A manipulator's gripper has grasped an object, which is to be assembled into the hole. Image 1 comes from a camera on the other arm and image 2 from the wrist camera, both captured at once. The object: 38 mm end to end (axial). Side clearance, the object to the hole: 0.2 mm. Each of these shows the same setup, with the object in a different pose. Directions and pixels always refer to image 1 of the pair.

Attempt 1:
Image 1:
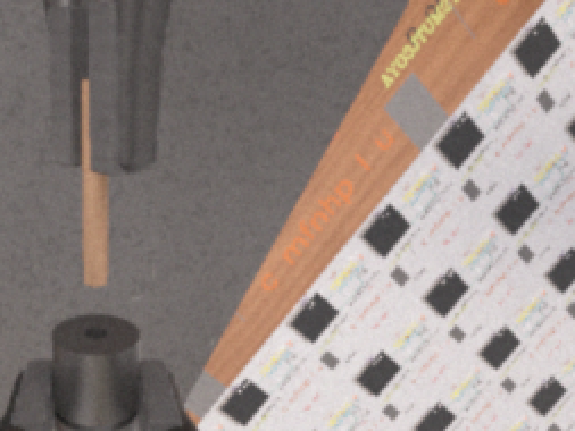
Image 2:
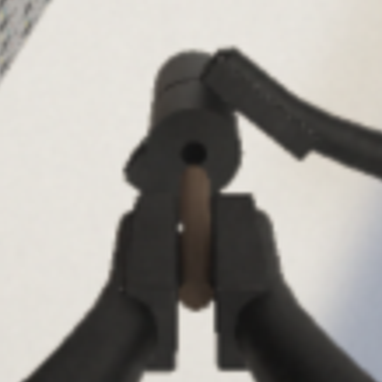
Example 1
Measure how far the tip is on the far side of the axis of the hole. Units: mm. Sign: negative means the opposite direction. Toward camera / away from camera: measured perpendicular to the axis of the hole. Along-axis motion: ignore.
0.0
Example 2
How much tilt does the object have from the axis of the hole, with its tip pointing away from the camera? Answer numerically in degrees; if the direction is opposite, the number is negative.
0.0
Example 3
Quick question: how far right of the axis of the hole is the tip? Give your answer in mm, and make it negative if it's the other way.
0.0
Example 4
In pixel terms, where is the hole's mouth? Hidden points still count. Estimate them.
(95, 333)

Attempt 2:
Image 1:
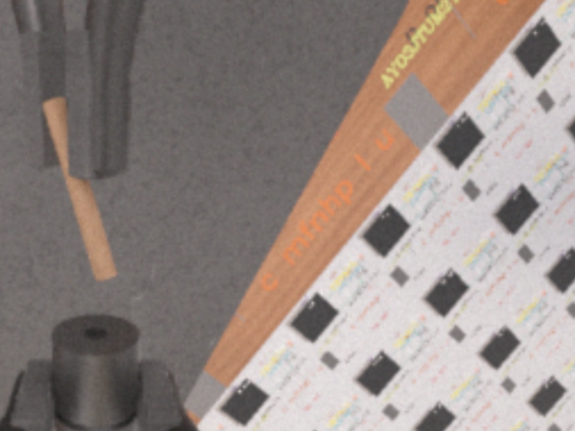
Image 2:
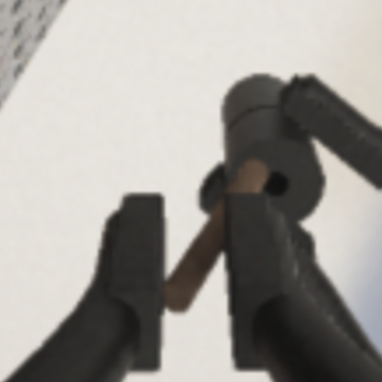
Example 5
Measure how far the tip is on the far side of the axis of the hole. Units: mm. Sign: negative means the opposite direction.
7.7
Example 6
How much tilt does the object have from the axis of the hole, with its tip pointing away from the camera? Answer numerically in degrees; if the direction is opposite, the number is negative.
-12.5
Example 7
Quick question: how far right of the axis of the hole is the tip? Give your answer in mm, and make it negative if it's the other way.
2.3
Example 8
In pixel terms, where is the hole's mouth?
(95, 333)

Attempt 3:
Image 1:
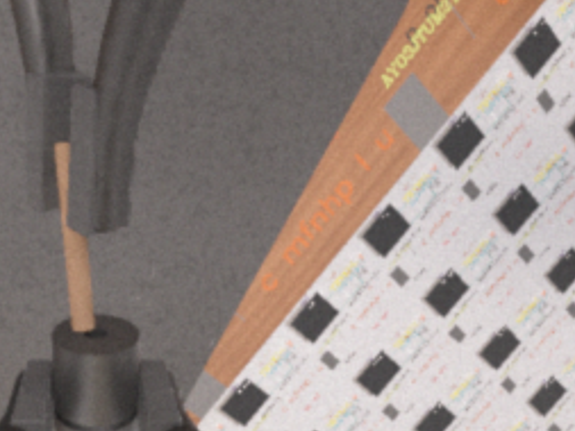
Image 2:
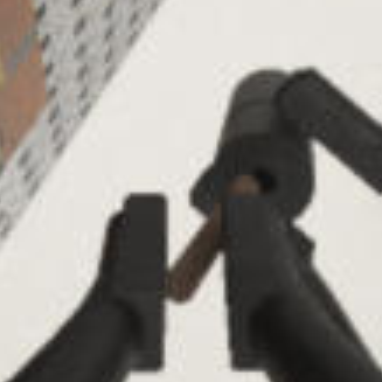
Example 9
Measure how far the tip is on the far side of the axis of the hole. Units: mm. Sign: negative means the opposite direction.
1.6
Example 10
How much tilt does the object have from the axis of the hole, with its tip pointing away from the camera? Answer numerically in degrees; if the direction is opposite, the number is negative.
-9.3
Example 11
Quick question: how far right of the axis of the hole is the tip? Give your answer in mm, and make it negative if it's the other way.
-2.6
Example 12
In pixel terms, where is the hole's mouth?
(95, 333)

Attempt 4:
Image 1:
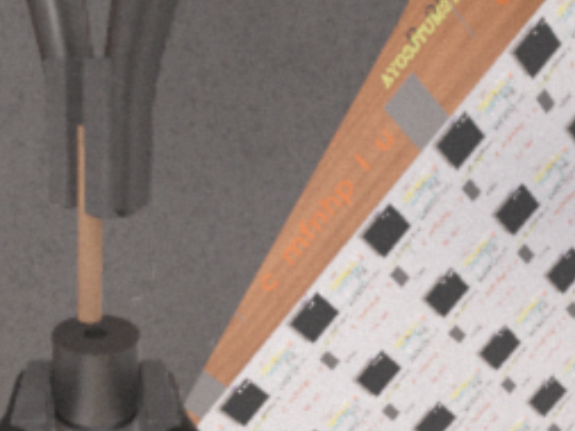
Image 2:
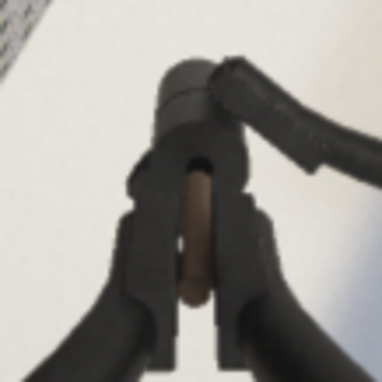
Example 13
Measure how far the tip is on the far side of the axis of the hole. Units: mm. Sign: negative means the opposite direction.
-0.5
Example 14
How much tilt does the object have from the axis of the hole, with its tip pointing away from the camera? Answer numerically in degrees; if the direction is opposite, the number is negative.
-2.2
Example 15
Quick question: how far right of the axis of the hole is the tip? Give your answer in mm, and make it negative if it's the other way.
-1.3
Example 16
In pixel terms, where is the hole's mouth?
(95, 333)
